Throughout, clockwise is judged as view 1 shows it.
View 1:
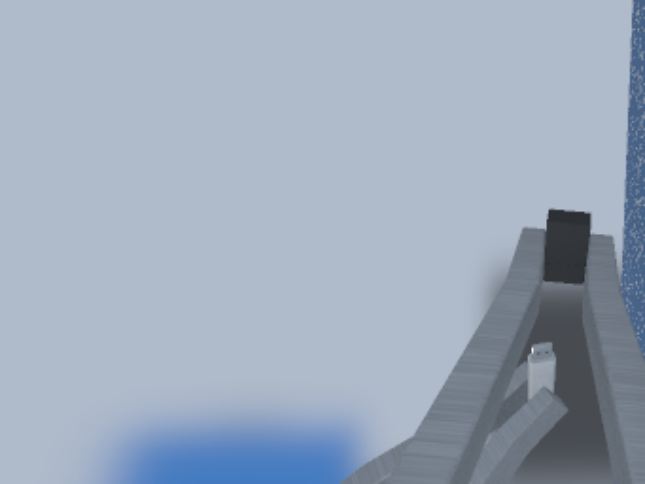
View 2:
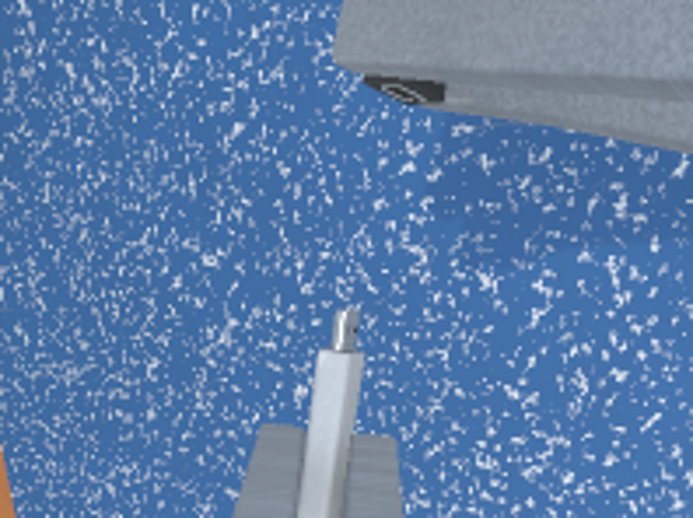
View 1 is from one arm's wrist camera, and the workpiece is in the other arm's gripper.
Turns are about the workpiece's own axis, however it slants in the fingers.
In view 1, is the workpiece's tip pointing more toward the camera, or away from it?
toward
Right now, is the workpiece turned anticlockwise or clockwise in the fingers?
clockwise
